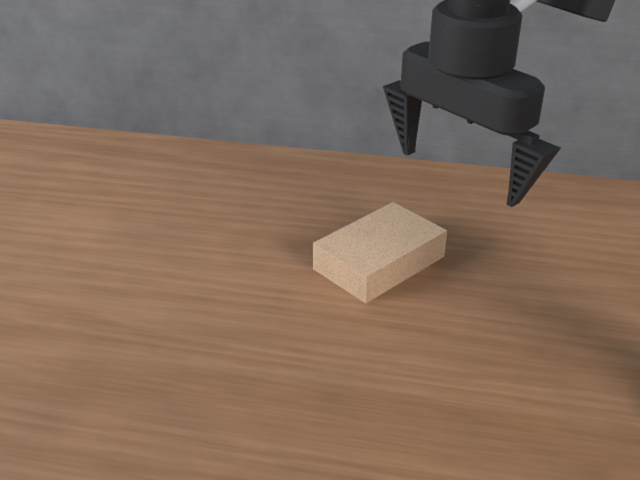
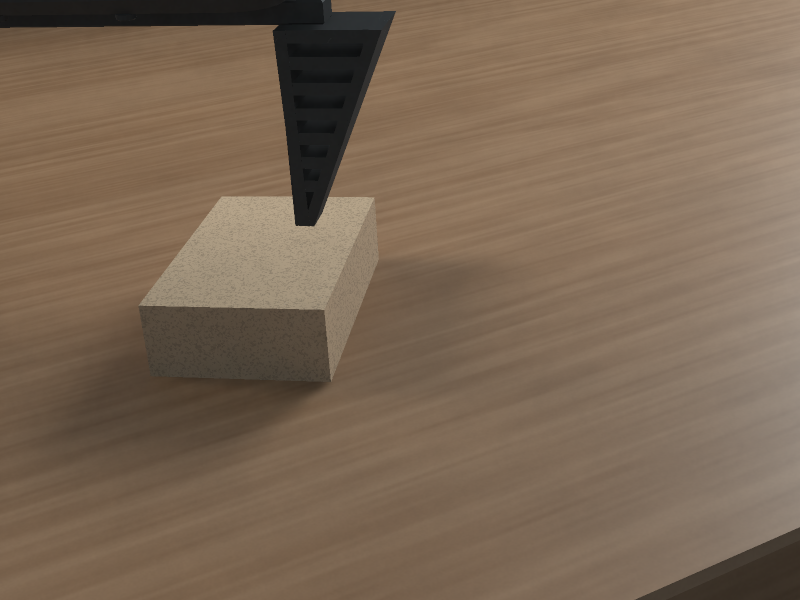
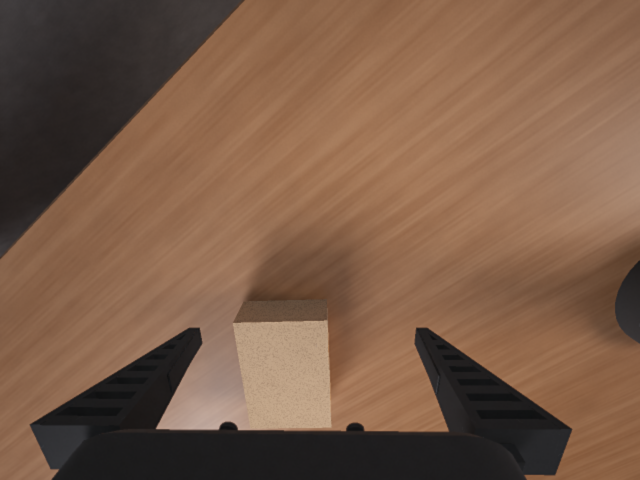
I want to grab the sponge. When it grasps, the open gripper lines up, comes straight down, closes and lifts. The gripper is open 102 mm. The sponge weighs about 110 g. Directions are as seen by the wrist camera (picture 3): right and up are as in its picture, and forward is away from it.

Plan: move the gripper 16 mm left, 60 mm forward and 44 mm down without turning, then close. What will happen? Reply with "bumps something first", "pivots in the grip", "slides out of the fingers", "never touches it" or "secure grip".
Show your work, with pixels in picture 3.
Open fingertips: (214, 371) and (363, 371)
Their height above the table: 22 mm
Way in: clear.
The fingers overlap it by 3 mm from their tips.
Width at the pads: 58 mm
Once gripped, the pads press on it head-on.
Weight: about 110 g
Center of mass: (287, 365), 4 mm horizontally from the middle of where it's gripped
The pads can hold that.
Answer: secure grip

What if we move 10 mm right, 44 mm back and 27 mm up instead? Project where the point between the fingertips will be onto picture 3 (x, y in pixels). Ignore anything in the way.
(331, 296)

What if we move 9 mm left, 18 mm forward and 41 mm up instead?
(291, 248)
